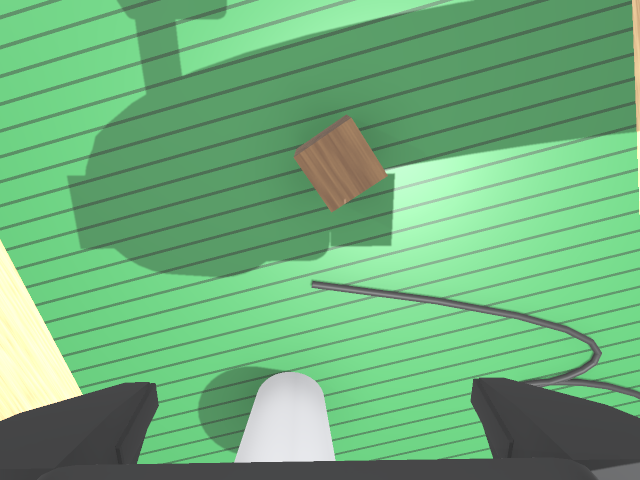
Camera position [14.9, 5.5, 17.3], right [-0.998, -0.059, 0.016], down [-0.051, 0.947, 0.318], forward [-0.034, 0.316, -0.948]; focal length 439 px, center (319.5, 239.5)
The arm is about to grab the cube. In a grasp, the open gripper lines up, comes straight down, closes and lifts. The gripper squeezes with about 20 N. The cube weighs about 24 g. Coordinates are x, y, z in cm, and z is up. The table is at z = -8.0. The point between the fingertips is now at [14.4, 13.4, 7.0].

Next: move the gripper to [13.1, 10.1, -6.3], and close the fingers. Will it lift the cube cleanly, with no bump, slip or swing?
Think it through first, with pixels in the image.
Open fingertips: [261, 185] and [422, 184]
Their height above the table: 1.7 cm
Way in: clear.
The fingers overlap it by 1.7 cm from their tips.
Width at the pads: 4.0 cm
Once gripped, the pads press on it about 20° from head-on.
Weight: about 24 g
Center of mass: [339, 161], 1.2 cm horizontally from the middle of where it's gripped
The pads can hold that.
Answer: Yes.

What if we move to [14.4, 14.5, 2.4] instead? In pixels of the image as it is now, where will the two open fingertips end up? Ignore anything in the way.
[198, 340] and [426, 337]

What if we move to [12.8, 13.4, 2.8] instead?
[239, 322] and [476, 319]
